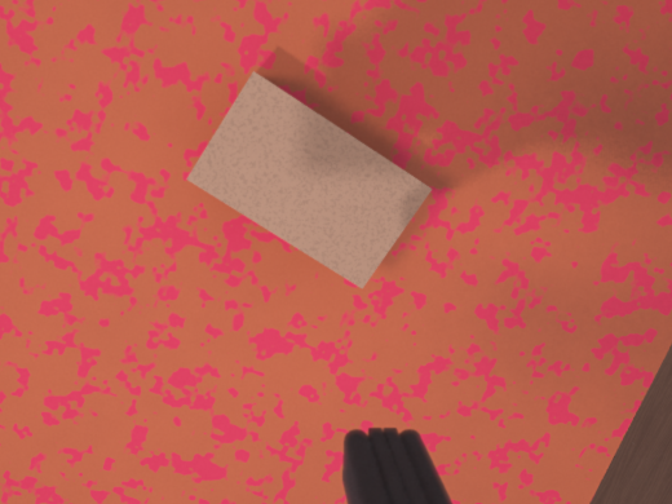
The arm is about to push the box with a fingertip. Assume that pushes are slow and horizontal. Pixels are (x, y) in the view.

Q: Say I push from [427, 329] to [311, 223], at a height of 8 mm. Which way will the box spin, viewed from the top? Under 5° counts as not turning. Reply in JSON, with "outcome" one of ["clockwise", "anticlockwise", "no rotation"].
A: {"outcome": "clockwise"}
